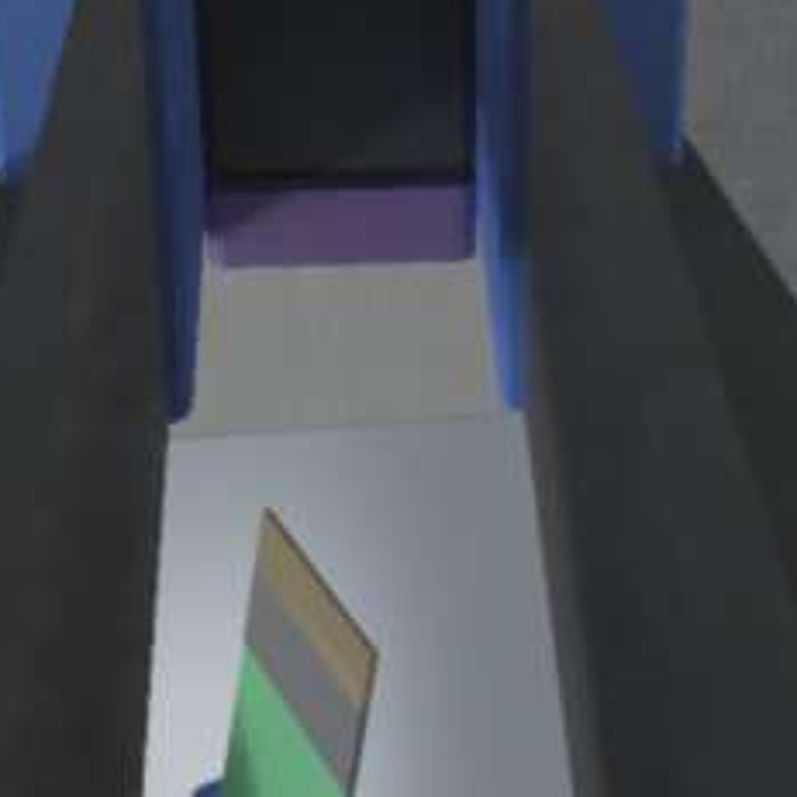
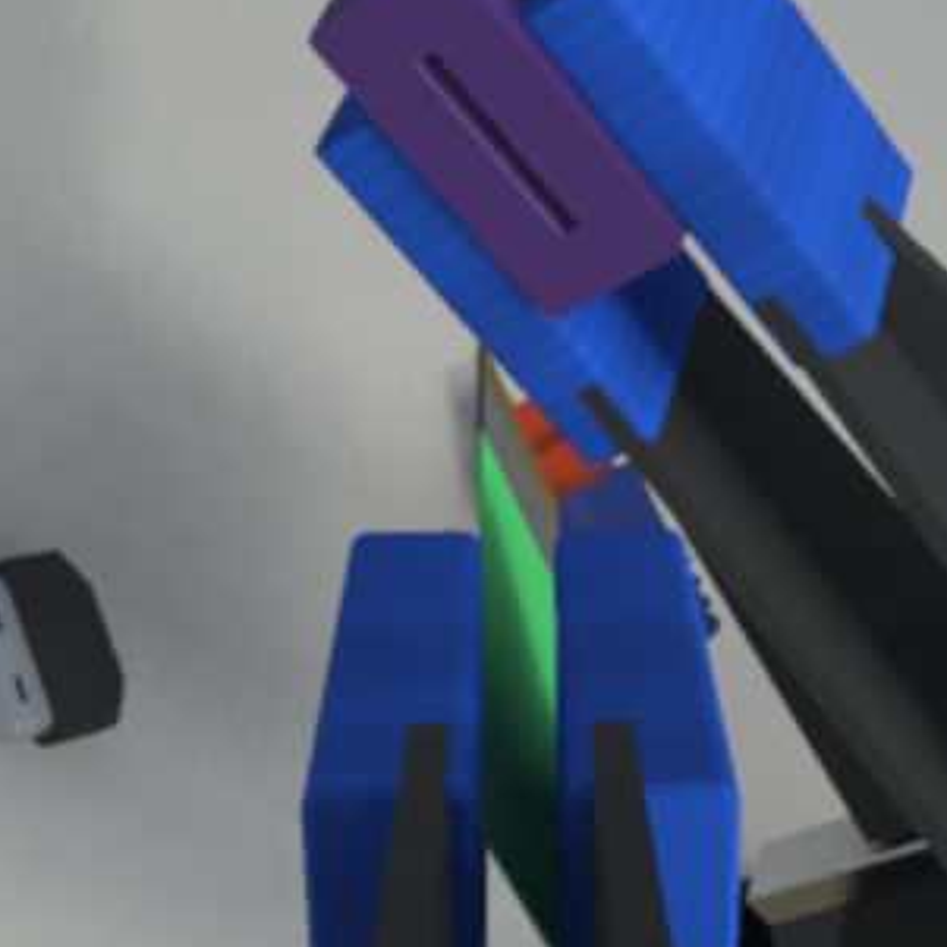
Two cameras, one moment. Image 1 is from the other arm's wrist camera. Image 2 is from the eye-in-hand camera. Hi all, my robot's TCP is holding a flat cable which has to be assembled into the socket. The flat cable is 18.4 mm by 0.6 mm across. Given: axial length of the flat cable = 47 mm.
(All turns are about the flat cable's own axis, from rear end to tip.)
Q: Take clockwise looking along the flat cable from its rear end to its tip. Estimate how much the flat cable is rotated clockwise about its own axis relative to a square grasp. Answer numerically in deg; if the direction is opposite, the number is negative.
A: -18.3
